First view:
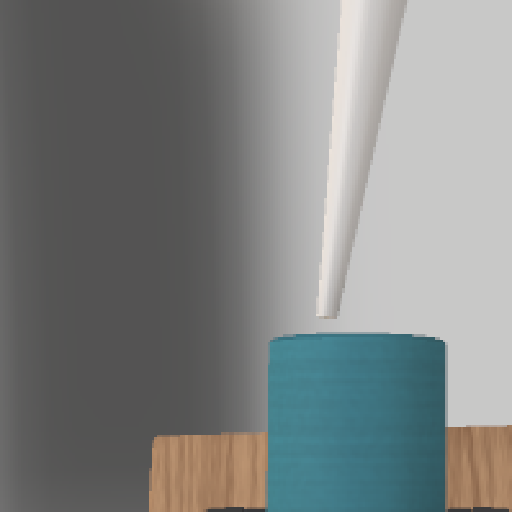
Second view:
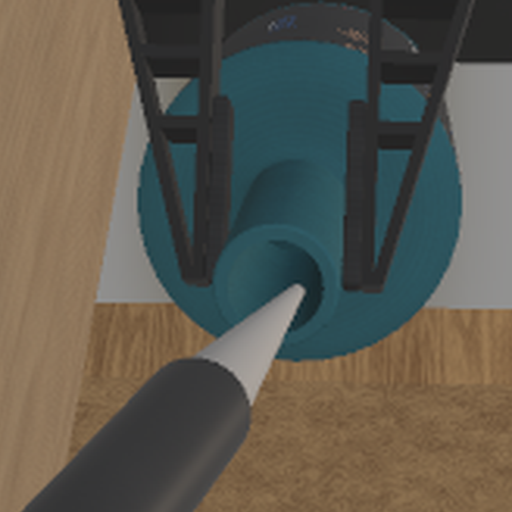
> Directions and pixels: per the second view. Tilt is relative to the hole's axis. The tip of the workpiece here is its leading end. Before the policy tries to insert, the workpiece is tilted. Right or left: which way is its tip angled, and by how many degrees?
Right, 8 degrees

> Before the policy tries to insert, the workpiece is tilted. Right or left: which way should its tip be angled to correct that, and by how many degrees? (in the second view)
Left, 8 degrees

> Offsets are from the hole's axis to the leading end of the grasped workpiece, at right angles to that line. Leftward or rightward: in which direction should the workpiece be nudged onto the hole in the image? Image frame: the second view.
Leftward

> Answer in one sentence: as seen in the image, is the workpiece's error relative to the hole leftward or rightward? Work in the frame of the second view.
Its error is rightward.

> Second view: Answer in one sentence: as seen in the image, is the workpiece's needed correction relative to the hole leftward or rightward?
Its needed correction is leftward.
